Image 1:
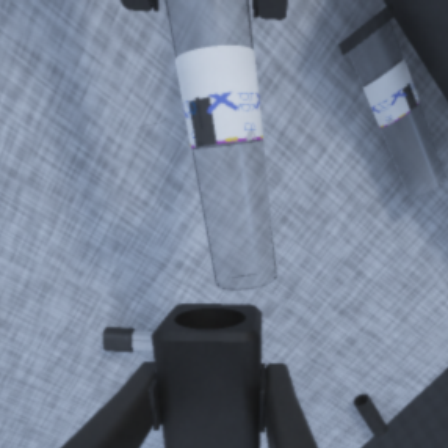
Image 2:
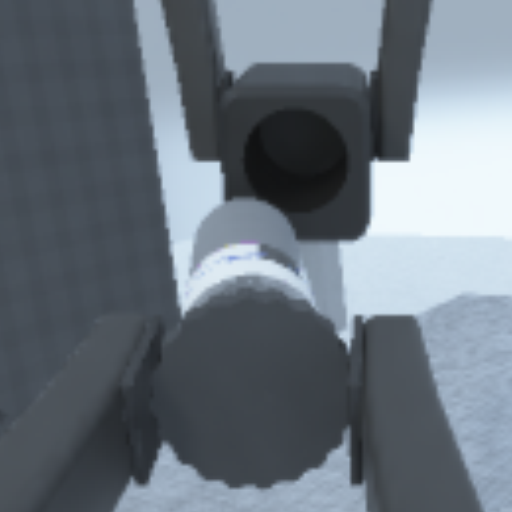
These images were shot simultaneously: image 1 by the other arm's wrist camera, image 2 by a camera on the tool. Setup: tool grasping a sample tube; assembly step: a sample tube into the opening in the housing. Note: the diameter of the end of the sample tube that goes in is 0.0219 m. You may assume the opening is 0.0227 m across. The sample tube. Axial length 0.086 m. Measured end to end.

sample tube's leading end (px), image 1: [246, 281]
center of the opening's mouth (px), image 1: [210, 317]
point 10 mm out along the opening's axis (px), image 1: [208, 286]
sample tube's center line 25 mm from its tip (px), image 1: [236, 205]
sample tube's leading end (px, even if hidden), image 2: [245, 248]
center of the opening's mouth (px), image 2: [296, 161]
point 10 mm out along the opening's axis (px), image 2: [293, 171]
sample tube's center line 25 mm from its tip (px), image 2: [247, 278]
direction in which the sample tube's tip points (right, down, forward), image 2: [-0.16, -0.33, 0.93]
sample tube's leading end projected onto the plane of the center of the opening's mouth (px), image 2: [249, 238]
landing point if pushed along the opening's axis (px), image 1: [247, 303]
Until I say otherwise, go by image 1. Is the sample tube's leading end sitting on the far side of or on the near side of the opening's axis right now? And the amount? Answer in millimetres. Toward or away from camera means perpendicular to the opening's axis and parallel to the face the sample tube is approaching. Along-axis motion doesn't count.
16 mm to the far side
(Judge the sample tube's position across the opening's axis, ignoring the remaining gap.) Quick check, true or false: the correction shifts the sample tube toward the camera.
True
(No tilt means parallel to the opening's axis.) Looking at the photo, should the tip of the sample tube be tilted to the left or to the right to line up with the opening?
To the left.
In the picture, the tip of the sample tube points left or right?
right
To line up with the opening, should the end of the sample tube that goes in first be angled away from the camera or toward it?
toward
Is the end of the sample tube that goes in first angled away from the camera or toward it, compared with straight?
away
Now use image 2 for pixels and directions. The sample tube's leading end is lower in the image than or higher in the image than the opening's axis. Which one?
lower
